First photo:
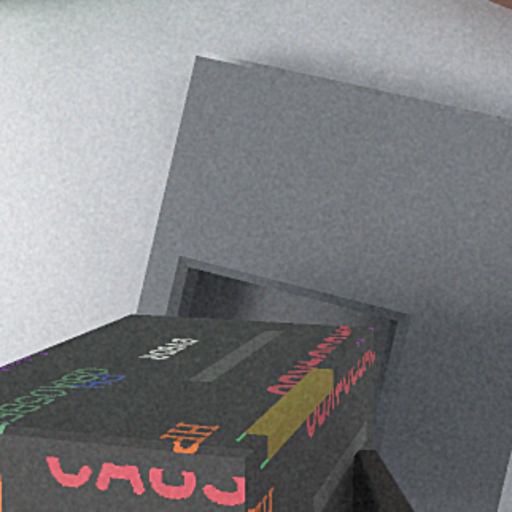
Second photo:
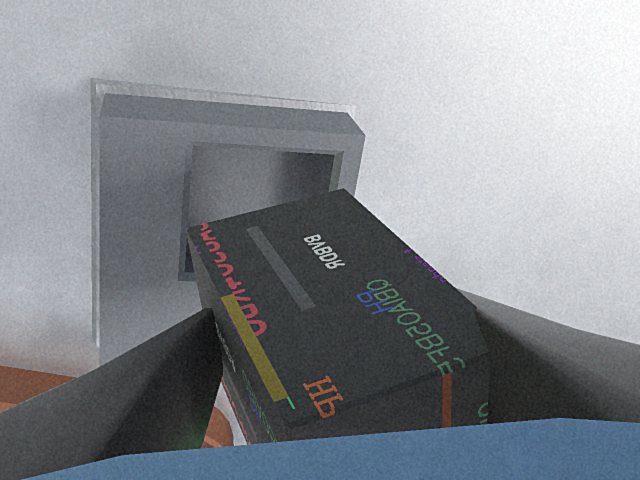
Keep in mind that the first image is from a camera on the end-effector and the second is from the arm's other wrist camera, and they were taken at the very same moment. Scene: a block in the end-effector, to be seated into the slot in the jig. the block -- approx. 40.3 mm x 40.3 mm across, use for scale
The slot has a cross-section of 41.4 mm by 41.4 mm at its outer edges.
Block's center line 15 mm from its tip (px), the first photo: [221, 473]
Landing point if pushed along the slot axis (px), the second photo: [259, 218]
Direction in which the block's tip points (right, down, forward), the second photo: [-0.37, -0.42, 0.83]
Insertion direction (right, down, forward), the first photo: [0.17, 0.04, 0.98]
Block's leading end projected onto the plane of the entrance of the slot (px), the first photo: [266, 398]
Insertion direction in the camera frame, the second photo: [-0.20, -0.46, 0.86]
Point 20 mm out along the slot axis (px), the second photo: [268, 250]
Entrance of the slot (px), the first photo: [266, 399]
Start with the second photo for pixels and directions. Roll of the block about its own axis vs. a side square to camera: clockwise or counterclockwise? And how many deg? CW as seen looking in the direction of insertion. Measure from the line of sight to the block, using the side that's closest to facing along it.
22.2° clockwise
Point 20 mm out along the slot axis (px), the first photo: [257, 426]
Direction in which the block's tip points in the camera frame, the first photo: [0.34, 0.02, 0.94]
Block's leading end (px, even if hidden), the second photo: [276, 276]
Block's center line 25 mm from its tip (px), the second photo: [312, 329]
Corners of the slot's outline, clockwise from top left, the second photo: [193, 148], [336, 157], [316, 277], [184, 275]
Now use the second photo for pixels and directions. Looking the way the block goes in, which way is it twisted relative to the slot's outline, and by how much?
Counterclockwise, 13.3°
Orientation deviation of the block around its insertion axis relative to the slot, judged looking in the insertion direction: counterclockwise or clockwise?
counterclockwise
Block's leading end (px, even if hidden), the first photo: [249, 446]
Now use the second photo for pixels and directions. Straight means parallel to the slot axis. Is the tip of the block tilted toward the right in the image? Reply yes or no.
no
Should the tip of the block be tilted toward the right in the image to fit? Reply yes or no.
yes
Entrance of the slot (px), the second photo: [258, 217]
